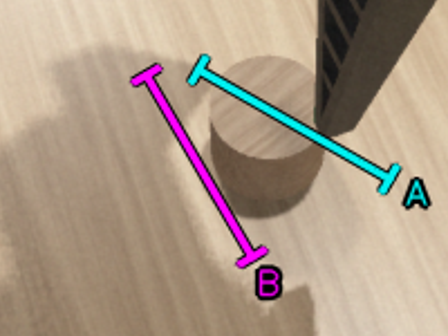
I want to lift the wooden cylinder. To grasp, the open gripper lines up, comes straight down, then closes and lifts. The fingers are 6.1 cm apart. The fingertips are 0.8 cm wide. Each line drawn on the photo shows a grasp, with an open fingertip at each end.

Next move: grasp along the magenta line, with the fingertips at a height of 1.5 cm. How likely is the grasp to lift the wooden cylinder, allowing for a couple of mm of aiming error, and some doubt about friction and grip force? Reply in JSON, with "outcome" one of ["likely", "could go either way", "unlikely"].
{"outcome": "unlikely"}
